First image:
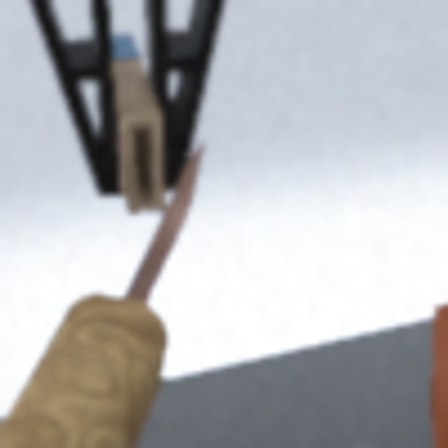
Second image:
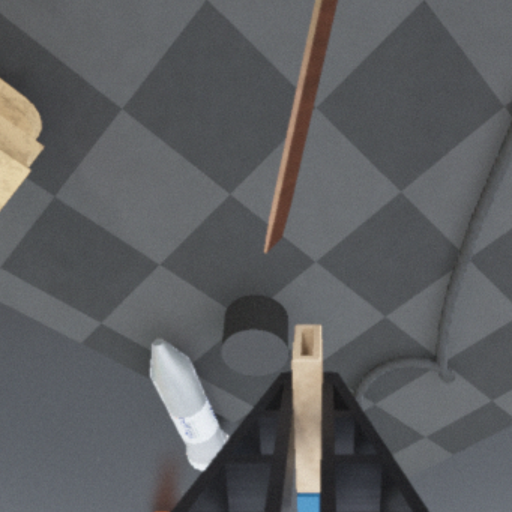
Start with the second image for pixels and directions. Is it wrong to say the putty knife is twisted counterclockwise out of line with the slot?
Yes

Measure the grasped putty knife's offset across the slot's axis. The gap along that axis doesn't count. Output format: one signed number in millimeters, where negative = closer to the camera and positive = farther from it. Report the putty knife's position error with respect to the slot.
-6.0

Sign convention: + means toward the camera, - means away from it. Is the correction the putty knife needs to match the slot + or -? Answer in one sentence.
The correction is -.

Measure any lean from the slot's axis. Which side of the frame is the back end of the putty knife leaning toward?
Right

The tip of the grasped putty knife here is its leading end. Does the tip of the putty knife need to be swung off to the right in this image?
Yes.

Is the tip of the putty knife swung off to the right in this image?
No.

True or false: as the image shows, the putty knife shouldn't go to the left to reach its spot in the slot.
True
